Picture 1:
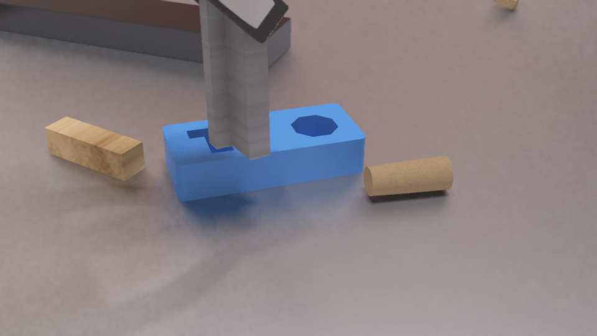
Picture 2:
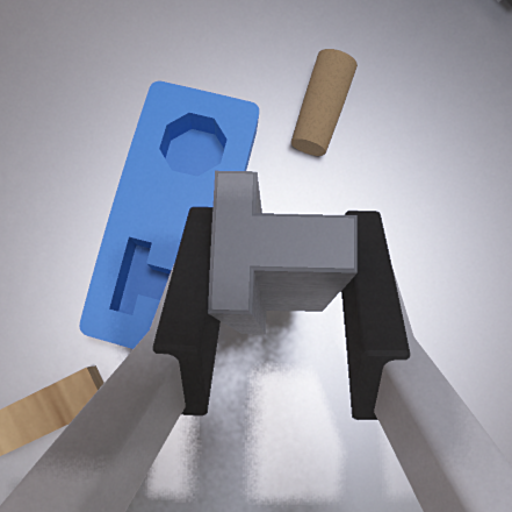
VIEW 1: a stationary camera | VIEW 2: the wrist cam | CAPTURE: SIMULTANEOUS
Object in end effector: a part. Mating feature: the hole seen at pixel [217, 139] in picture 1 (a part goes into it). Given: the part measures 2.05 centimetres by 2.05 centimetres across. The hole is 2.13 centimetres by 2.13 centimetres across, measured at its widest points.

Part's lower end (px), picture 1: (247, 148)
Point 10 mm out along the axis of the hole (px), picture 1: (215, 117)
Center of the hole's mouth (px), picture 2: (154, 282)
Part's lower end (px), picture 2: (282, 295)
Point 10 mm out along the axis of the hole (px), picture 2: (149, 278)
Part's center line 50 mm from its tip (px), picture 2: (283, 264)
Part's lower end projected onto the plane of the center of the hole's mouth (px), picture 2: (278, 299)
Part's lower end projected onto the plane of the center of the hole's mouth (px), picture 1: (248, 181)

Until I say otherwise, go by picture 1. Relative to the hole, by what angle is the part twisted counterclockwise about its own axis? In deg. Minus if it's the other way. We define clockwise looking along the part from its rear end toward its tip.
12

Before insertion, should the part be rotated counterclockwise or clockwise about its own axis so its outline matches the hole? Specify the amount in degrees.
Clockwise, 12 degrees

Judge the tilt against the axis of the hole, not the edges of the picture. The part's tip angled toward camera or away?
toward

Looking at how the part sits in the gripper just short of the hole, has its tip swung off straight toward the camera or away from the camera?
Its tip has swung 5° toward the camera.

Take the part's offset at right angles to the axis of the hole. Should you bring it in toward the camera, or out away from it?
Out away from it

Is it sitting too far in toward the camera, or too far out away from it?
Too far in toward the camera

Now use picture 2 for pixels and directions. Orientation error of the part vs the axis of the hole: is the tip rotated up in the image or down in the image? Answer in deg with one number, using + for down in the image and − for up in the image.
1
